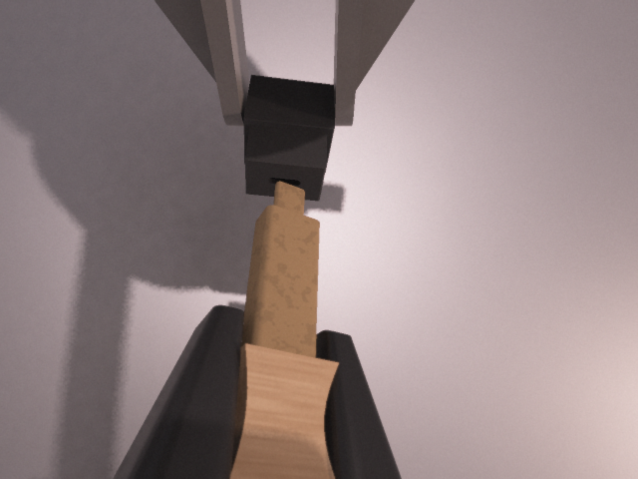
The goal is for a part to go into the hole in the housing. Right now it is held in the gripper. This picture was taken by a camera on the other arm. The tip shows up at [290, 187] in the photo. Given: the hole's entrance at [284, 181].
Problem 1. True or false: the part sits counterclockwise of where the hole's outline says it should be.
False.

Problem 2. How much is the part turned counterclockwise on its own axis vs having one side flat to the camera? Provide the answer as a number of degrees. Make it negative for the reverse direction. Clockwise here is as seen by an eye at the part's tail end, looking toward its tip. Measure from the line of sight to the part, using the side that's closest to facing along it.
-23

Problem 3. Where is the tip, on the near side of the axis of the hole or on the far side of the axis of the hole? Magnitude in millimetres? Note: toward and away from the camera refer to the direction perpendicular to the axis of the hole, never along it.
near side, 1.6 mm

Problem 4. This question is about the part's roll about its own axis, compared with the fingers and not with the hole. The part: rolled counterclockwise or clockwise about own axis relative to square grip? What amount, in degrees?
0°
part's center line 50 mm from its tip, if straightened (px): [271, 429]
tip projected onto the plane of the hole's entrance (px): [291, 177]
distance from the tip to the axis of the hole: 2.2 mm
